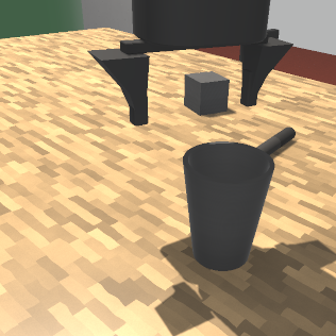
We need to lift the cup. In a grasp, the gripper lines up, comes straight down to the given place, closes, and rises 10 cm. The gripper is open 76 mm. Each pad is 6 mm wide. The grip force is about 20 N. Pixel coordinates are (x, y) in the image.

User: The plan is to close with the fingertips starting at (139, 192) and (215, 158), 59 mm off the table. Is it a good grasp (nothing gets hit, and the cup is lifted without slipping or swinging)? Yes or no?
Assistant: No
